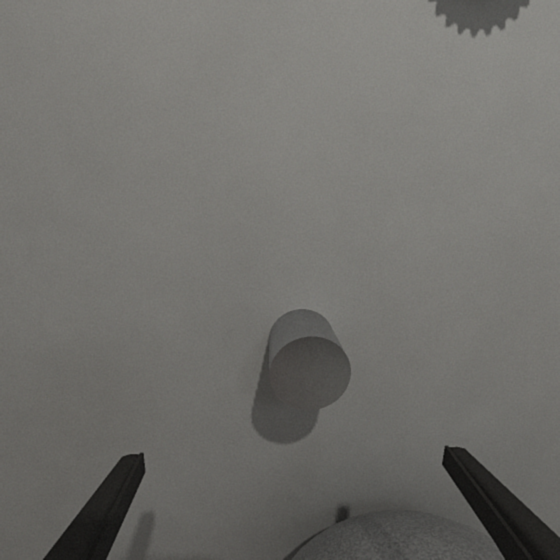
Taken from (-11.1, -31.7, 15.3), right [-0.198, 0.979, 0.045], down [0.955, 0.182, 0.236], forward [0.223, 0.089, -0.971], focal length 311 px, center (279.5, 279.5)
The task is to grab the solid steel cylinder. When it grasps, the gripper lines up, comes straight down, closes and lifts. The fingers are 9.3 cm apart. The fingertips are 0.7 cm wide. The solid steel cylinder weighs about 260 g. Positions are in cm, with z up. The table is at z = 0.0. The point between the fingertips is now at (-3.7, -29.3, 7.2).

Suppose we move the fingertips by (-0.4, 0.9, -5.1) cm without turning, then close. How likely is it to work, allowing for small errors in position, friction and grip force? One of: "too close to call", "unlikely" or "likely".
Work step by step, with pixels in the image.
Open fingertips: (206, 369) and (403, 367)
Their height above the table: 2.1 cm
Way in: clear.
The fingers overlap it by 1.3 cm from their tips.
Width at the pads: 3.4 cm
Once gripped, the pads press on it head-on.
Weight: about 260 g
Center of mass: (305, 355), 0.4 cm horizontally from the middle of where it's gripped
The pads can hold that.
Answer: likely
